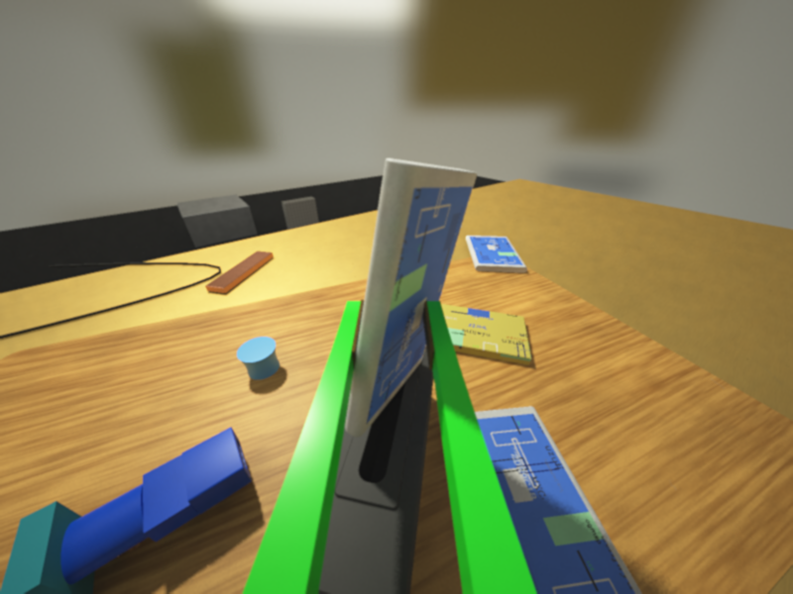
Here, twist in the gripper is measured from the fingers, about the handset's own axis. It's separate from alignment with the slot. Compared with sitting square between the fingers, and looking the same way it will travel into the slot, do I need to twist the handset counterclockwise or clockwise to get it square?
counterclockwise
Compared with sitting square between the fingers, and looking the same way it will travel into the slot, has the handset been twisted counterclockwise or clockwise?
clockwise
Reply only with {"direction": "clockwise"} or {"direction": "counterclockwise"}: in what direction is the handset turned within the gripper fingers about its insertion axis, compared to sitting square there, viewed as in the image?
{"direction": "clockwise"}
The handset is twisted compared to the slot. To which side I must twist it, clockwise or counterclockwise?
Counterclockwise
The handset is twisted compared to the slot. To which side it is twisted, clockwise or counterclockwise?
Clockwise
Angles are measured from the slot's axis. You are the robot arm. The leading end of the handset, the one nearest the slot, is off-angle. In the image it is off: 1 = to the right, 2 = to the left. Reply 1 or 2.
2
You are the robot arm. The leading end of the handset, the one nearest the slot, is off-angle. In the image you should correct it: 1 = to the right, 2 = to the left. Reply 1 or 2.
1
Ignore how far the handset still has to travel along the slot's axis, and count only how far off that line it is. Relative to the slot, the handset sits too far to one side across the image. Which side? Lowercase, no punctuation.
right
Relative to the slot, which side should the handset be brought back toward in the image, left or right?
Left
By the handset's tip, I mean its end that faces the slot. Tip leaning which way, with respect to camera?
Toward the camera.
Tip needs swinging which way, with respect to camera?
Away from the camera.
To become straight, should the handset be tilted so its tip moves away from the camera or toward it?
It should be tilted so its tip moves away from the camera.
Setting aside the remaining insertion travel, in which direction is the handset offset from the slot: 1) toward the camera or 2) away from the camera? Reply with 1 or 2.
2
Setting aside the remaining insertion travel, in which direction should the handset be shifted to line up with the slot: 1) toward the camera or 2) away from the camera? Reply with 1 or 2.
1
